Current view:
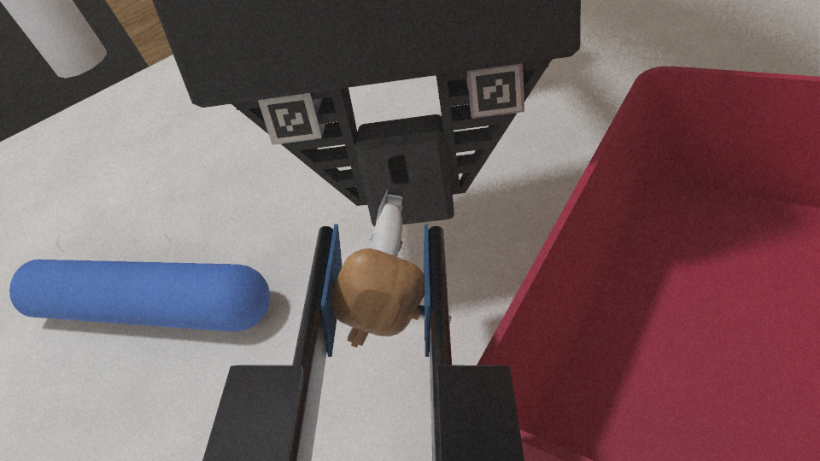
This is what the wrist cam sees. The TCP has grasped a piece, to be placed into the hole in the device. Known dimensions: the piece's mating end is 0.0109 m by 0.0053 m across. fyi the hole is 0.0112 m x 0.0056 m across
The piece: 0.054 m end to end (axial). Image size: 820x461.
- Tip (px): (390, 201)
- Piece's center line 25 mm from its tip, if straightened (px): (387, 248)
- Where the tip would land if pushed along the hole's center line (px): (393, 170)
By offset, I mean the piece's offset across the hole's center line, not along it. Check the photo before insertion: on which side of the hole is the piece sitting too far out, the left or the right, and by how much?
The left, 1.9 mm
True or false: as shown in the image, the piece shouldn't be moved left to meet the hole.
True
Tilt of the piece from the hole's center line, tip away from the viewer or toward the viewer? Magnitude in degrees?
3 degrees away
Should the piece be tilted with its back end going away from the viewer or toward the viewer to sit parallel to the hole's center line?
Away
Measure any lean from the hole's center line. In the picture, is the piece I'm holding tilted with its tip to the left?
No
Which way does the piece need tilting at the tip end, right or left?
Left
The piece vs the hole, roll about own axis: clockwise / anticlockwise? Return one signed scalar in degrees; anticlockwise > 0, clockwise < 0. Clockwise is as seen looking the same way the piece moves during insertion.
-31
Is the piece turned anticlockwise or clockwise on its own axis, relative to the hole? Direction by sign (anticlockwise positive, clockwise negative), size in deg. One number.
-31
